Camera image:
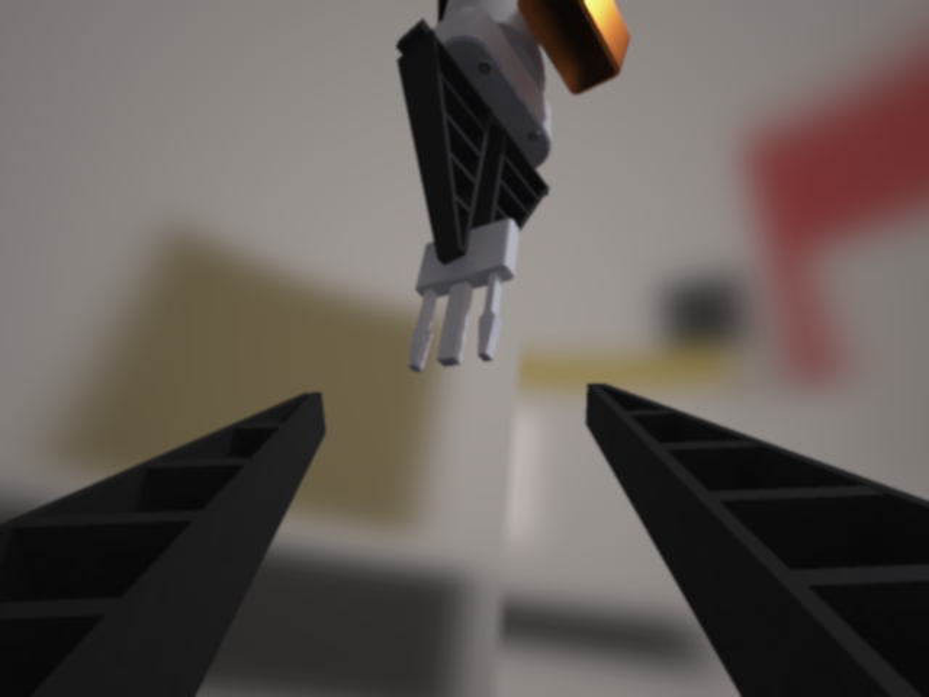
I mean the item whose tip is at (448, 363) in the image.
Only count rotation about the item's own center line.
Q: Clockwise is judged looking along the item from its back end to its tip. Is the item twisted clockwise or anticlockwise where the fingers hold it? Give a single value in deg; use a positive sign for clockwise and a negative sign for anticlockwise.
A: -9
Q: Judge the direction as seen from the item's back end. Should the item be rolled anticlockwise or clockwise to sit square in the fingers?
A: clockwise
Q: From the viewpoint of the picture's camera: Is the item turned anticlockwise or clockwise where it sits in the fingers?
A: clockwise
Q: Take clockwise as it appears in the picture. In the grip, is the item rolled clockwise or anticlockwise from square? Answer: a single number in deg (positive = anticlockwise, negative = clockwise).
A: -9
